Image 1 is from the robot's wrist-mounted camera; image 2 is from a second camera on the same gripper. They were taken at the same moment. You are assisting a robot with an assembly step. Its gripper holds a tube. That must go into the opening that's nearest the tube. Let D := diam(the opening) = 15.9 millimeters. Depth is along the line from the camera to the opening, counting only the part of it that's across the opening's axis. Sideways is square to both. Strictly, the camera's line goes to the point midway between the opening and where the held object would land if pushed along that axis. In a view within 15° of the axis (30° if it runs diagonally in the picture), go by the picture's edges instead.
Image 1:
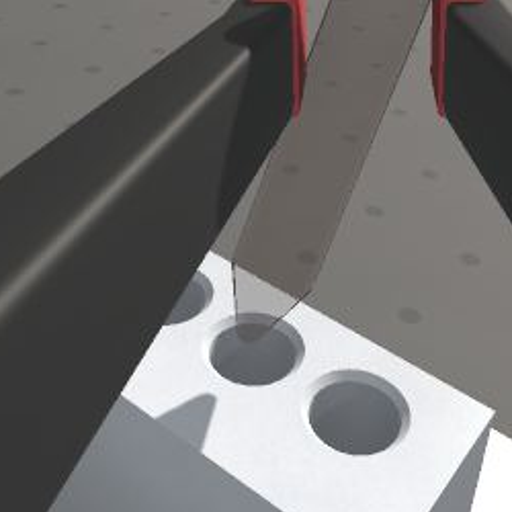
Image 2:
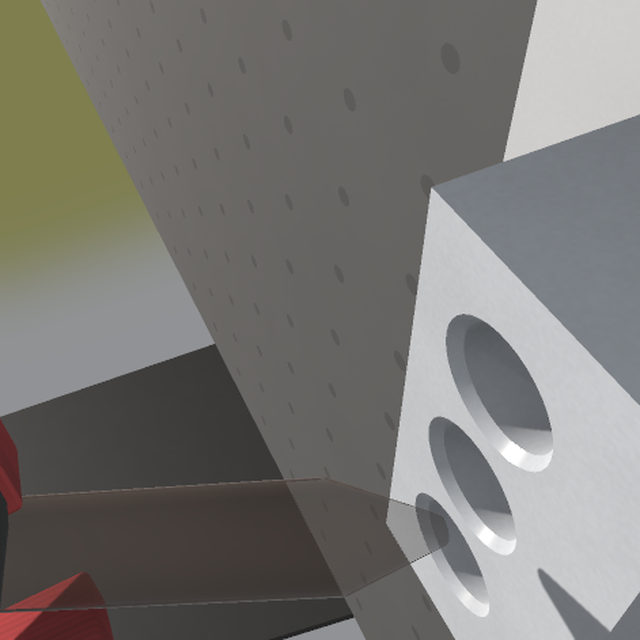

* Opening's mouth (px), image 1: [253, 347]
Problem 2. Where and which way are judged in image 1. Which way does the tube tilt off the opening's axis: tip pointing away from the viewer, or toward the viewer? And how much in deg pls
Toward, 5.5°
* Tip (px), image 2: [442, 529]
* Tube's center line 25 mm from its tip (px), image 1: [297, 210]
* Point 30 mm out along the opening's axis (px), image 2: [251, 553]
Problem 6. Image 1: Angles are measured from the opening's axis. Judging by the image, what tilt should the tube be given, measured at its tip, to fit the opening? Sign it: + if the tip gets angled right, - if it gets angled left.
13.1°
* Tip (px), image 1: [247, 336]
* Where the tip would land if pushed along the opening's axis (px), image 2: [496, 512]
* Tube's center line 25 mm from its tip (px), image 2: [240, 540]
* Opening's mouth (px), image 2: [469, 484]
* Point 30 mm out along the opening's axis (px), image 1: [271, 203]
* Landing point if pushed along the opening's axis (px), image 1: [243, 368]
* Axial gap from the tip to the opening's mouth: 7.0 mm
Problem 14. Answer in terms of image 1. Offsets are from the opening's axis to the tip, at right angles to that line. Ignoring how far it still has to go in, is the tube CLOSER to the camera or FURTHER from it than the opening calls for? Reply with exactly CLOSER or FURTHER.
CLOSER
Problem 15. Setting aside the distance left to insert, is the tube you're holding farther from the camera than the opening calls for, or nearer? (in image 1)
Nearer
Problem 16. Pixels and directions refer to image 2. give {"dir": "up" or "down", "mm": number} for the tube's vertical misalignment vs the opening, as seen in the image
{"dir": "down", "mm": 4.2}
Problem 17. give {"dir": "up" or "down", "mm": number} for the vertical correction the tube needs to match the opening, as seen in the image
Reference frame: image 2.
{"dir": "up", "mm": 4.2}
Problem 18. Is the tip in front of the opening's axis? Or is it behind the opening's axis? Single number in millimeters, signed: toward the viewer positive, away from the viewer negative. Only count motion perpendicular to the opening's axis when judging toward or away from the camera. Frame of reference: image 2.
3.8
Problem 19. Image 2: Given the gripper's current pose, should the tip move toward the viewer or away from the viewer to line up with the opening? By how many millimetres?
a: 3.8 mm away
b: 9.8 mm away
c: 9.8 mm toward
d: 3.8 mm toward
a
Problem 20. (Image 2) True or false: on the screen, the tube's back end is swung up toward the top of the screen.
True
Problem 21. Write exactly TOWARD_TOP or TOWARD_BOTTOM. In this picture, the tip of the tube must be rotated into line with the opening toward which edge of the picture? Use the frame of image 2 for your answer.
TOWARD_TOP
